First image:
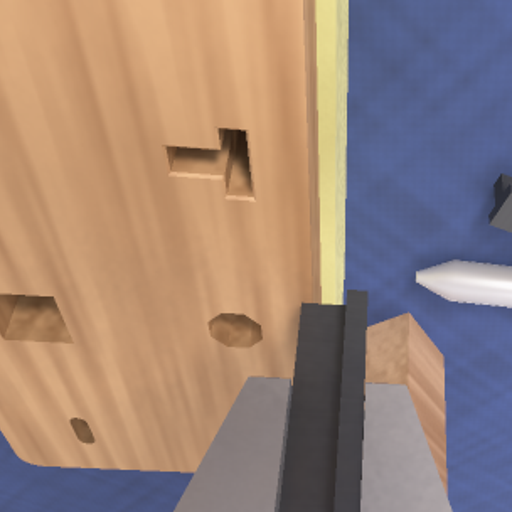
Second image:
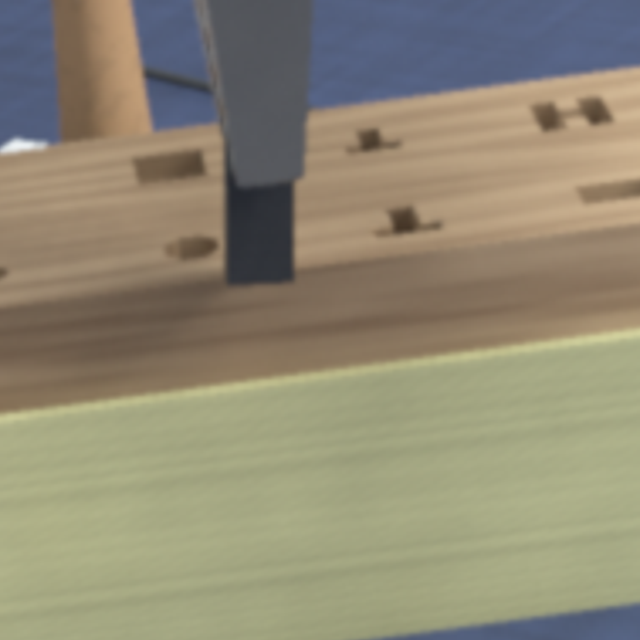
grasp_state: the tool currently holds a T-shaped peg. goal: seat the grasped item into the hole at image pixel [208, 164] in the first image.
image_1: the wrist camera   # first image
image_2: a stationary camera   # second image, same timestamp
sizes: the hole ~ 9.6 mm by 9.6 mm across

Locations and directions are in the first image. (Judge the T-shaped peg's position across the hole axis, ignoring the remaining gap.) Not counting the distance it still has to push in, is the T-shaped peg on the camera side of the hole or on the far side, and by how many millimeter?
On the far side, 20.3 mm.
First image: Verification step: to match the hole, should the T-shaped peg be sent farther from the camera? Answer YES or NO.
NO
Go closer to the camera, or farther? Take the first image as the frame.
Closer.
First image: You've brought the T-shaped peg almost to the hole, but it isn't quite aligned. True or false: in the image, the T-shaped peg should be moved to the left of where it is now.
True
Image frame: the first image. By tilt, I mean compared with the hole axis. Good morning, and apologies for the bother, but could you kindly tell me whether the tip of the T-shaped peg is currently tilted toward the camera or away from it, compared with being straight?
Away
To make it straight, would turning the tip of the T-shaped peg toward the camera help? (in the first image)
Yes
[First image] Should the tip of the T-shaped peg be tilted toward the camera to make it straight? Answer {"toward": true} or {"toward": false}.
{"toward": true}
